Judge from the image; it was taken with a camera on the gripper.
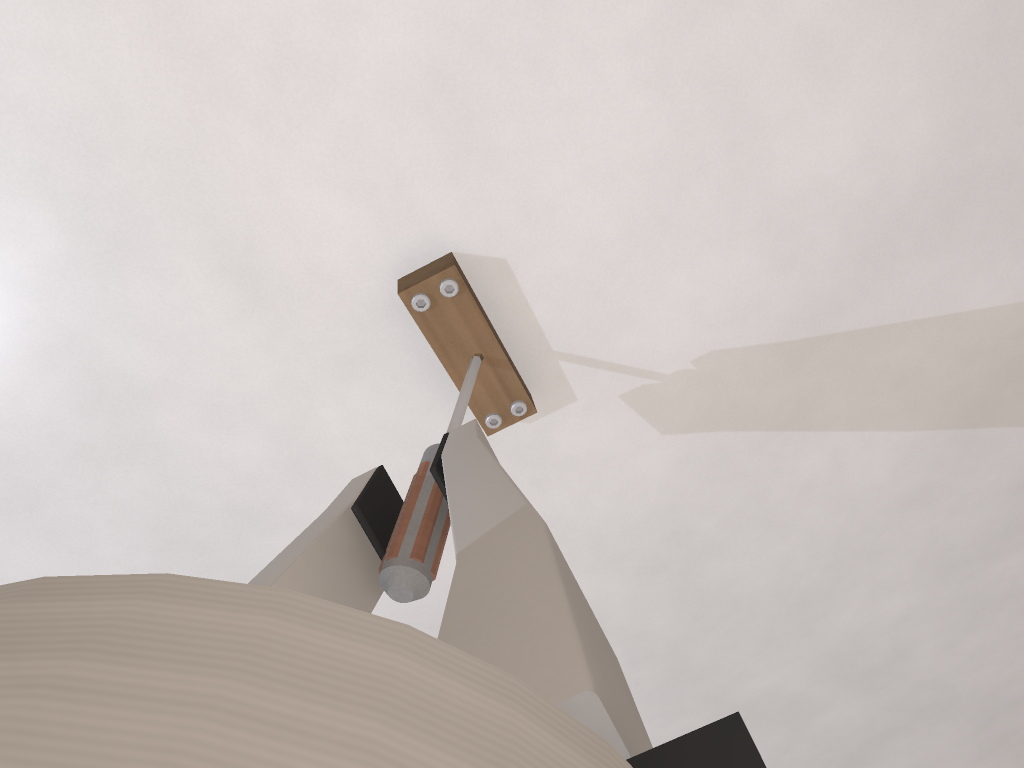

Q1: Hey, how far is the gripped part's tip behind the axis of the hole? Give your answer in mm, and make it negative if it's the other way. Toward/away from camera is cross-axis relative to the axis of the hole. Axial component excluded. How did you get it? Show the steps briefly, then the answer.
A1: Tip at (476, 359), hole at (478, 357)
Gap along the axis ≈ 0.6 mm
Pushed straight in, it lands at (476, 358)
Its miss has a component of 0.5 px away from the viewer
Scale that way ≈ 2.67 px/mm
Offset = 0.5 / 2.67 = 0.2 mm
Answer: 0.2
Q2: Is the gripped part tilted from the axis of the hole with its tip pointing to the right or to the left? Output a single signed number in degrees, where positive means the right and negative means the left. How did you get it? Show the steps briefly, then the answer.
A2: Tip at (476, 359)
50 mm back along its center line: (444, 459)
If it were straight, that would be at (498, 450)
The difference has a component of 54.9 px to the left
At about 3.83 px/mm, that's 54.9 / 3.83 = 14.3 mm
Its tail end leans asin(14.3 / 50) = 17° that way, so its tip points to the right
Answer: 17
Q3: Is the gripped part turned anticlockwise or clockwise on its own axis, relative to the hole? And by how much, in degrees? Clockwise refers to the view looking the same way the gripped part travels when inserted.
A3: 0 degrees
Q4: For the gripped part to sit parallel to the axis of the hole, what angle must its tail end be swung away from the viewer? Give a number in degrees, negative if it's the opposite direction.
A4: 0
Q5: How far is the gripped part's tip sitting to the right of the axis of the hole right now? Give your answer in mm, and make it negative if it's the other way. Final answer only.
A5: -0.6
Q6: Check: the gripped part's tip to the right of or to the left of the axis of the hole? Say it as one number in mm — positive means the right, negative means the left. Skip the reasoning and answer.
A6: -0.6
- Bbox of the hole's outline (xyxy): [472, 353, 483, 362]
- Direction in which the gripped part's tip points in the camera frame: [0.12, -0.55, 0.83]
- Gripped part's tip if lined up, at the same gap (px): (478, 358)
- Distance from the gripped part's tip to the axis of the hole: 0.7 mm
